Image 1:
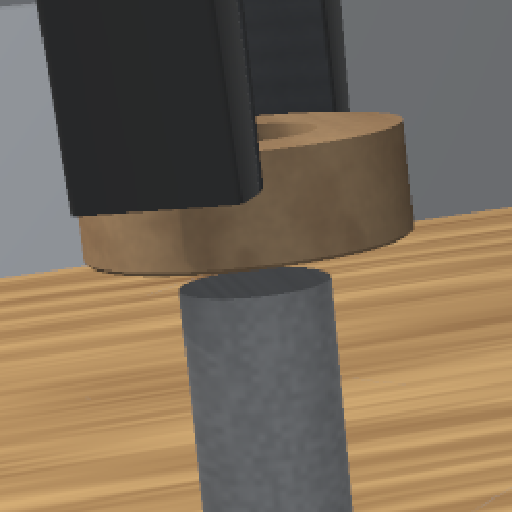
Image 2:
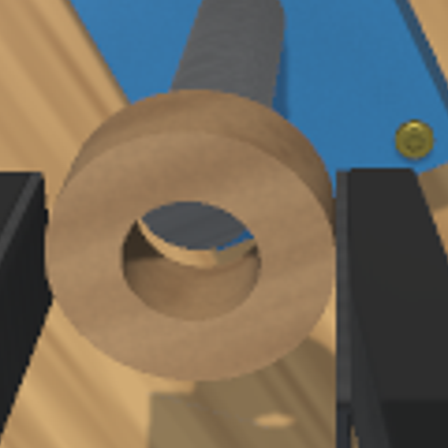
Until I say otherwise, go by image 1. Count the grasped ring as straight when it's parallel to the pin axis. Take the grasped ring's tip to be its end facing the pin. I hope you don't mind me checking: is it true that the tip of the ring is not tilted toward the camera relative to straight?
No

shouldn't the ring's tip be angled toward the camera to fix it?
no

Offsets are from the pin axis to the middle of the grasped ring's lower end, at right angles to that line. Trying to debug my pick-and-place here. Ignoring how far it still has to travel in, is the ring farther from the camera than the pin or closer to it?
Farther
